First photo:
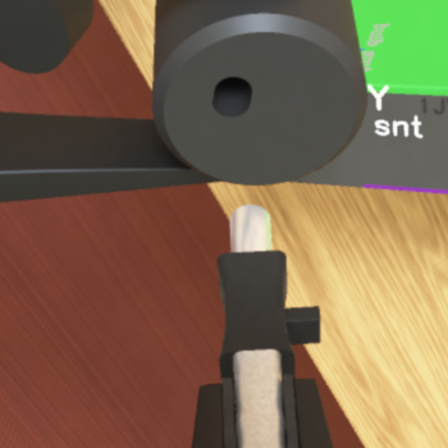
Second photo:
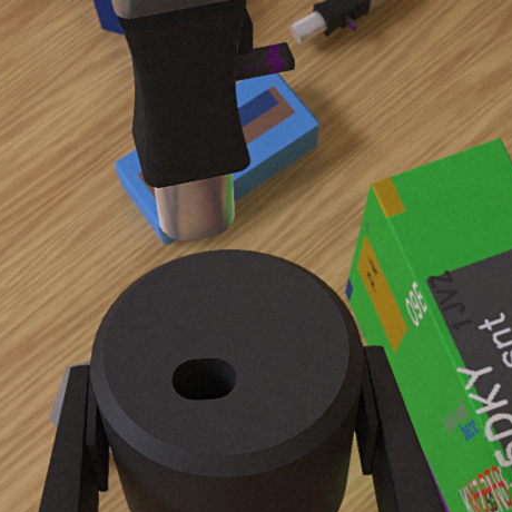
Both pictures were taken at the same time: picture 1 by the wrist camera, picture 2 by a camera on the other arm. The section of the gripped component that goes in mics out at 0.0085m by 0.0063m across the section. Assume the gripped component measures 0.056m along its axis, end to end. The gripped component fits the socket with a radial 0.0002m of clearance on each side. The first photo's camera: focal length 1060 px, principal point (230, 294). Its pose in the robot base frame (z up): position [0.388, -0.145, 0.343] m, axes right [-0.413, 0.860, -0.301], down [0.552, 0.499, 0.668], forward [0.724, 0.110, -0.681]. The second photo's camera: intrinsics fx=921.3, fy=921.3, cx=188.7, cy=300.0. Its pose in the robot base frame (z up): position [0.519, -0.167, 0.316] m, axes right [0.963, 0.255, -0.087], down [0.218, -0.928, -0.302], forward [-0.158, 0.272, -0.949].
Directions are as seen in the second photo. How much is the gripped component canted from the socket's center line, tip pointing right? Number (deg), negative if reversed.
0
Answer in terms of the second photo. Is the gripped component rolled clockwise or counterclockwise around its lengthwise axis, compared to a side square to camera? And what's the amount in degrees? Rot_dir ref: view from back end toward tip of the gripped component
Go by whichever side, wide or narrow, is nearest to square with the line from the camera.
8° counterclockwise
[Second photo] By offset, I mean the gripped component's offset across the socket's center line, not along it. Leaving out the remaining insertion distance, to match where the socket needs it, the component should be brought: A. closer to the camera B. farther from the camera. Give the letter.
A
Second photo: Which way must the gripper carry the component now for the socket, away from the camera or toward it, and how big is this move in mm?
Toward the camera, 2.0 mm.
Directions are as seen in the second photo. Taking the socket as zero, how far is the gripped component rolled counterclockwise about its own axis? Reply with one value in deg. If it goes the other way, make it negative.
11
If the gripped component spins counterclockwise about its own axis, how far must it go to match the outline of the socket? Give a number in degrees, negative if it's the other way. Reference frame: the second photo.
-11
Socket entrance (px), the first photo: (232, 97)
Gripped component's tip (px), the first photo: (250, 223)
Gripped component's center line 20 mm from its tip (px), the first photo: (255, 320)
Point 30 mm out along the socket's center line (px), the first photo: (237, 217)
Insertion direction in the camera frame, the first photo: [-0.03, -0.75, 0.66]
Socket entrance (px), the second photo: (204, 378)
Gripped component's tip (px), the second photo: (197, 219)
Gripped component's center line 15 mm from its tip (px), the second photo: (187, 118)
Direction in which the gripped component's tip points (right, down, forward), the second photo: [0.07, 0.60, 0.80]
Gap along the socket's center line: 30.0 mm
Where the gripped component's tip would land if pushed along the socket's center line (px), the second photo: (211, 365)
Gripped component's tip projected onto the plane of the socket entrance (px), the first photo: (243, 103)
